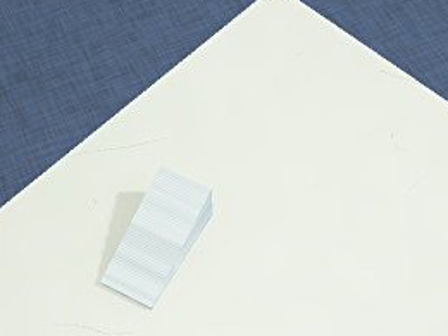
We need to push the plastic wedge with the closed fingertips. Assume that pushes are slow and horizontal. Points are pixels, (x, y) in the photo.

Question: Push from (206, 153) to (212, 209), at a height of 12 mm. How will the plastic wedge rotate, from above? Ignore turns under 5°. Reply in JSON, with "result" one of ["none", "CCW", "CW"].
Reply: {"result": "CW"}
